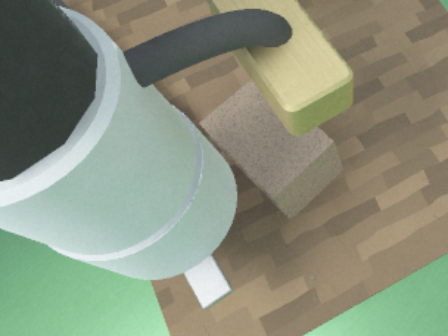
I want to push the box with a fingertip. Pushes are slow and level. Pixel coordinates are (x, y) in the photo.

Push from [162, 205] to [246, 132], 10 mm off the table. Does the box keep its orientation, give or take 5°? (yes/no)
no
